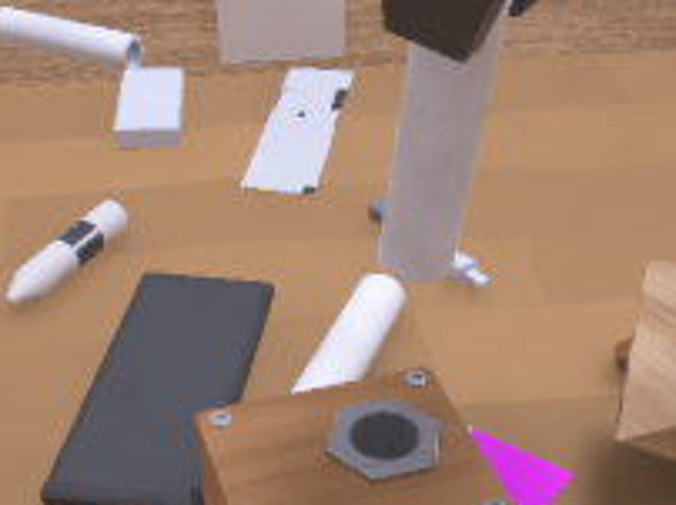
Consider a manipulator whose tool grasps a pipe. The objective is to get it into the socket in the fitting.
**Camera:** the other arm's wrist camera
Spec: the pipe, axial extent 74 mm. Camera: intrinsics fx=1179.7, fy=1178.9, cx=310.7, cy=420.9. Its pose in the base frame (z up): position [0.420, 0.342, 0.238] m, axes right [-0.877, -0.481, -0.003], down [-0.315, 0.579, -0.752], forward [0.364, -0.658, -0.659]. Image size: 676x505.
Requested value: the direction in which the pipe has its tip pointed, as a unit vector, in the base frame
[0.12, -0.03, -0.99]

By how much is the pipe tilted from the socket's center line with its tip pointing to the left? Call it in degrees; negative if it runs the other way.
5

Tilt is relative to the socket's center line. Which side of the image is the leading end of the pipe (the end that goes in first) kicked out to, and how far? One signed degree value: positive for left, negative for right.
5°

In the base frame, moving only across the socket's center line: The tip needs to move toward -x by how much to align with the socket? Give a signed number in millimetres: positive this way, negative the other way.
-3.8

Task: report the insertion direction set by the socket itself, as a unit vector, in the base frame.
[0.00, 0.00, -1.00]

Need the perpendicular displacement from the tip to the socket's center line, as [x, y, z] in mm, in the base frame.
[3.8, 2.9, 0.0]
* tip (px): [415, 258]
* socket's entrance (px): [384, 435]
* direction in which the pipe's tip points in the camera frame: [-0.08, 0.69, 0.72]
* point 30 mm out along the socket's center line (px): [389, 336]
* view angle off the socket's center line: 48 degrees
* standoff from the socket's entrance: 50.2 mm
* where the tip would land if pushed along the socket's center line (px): [404, 433]
